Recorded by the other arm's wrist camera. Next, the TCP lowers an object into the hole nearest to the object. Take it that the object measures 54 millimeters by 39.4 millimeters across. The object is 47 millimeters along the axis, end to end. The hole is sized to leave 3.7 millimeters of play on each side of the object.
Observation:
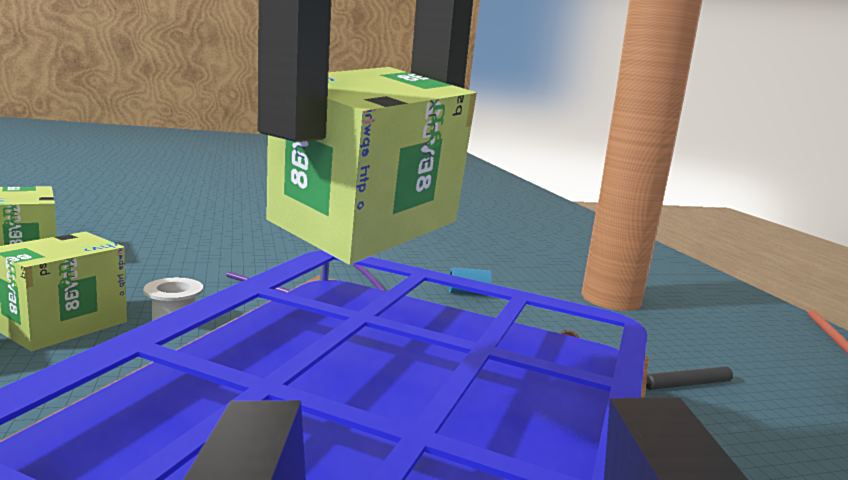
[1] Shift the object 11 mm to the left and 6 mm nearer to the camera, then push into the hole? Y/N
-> No. That move goes the wrong way. Tilt the object's top 10° further from the camera, pivoting on its leading end. Turn it 17° anticlockwise, as seen from its top. Move the object 11 mm to the right and 6 mm nearer to the camera. Then slide it straight in.
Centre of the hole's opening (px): [385, 365]
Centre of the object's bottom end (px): [365, 220]
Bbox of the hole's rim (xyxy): [282, 321, 471, 425]
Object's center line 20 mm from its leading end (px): [370, 166]
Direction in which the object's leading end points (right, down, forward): [-0.13, 0.89, 0.43]
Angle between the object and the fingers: 8°
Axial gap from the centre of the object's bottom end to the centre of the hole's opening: 52 mm
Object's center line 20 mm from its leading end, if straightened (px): [369, 163]
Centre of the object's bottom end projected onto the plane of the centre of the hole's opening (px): [354, 355]
